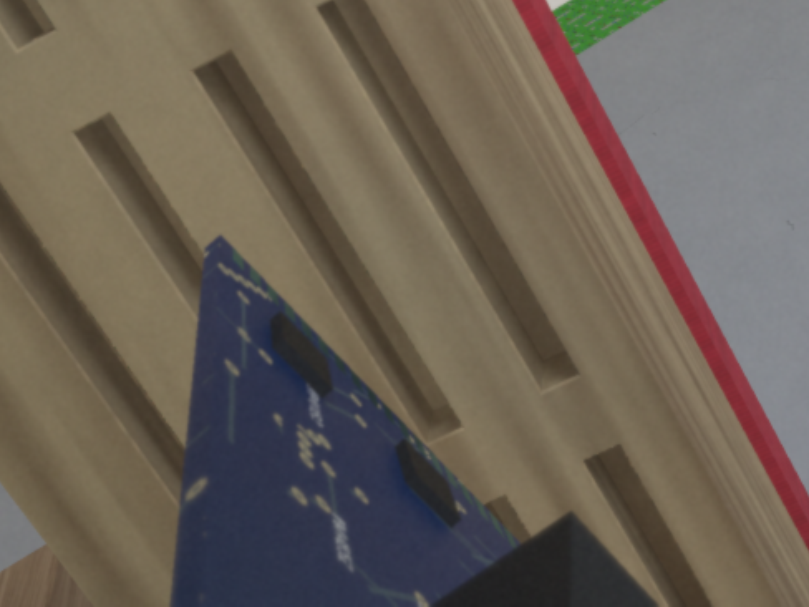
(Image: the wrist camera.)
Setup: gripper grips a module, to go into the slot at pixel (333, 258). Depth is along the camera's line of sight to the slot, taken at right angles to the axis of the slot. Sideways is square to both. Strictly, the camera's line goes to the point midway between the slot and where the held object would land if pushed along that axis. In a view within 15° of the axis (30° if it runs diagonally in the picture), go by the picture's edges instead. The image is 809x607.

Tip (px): (372, 404)
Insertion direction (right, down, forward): [0.00, -0.31, 0.95]
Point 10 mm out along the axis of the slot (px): (311, 309)
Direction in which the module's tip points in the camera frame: [-0.25, -0.16, 0.96]
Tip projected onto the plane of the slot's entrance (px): (388, 346)
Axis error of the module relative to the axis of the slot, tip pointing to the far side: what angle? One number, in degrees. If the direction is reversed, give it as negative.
+13
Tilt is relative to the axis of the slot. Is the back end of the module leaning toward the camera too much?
Yes
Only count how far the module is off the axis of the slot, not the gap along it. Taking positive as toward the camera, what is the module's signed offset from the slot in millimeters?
-6.6 mm
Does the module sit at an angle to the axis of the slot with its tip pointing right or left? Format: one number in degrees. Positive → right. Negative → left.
-10
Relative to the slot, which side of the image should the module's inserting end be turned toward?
Right
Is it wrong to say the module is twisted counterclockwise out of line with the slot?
No
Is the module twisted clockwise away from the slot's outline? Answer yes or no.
No
